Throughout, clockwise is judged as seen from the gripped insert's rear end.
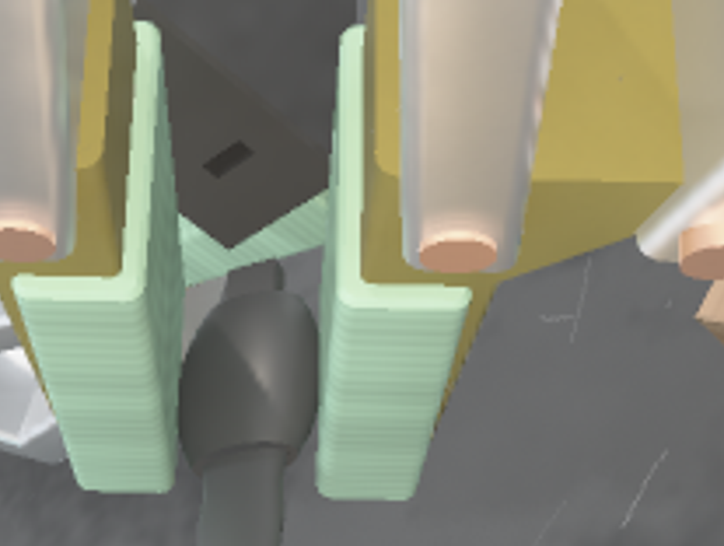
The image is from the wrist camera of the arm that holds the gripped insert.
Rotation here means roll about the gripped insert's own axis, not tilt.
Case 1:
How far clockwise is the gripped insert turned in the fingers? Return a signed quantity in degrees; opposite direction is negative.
-25
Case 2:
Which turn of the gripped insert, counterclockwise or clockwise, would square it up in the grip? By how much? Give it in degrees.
25° clockwise
